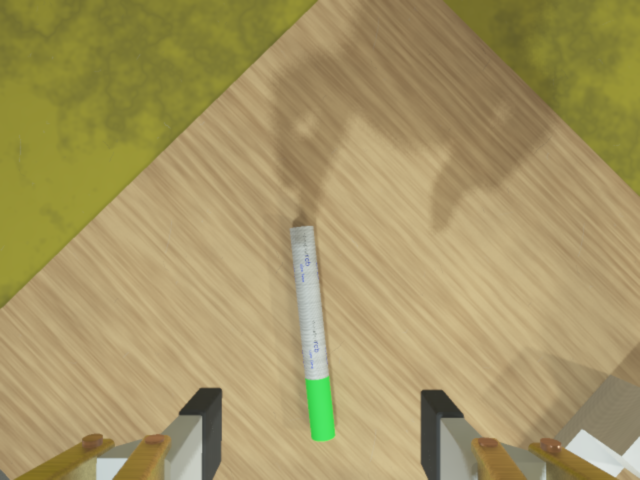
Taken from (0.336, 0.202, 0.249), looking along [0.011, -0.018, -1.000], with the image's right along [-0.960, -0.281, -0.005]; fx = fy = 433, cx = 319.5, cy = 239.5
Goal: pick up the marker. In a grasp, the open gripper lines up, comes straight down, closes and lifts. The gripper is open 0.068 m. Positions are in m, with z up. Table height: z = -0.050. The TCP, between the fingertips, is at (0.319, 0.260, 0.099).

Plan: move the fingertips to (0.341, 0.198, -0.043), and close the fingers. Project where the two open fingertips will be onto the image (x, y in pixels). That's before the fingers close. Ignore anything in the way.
(266, 241) and (367, 242)

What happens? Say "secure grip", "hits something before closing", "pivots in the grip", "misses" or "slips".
secure grip

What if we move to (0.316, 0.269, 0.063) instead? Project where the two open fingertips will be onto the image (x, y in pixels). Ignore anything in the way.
(243, 412) and (402, 413)

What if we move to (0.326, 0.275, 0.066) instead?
(214, 421) and (376, 422)

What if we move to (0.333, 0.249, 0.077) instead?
(209, 363) and (380, 365)

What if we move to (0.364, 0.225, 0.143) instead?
(46, 305) and (322, 308)
